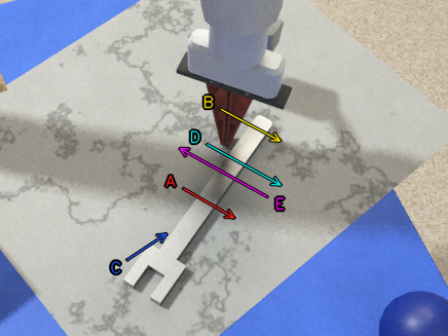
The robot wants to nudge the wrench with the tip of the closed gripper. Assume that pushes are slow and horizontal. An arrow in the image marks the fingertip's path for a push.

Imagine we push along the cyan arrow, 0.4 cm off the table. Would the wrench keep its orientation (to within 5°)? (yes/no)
no
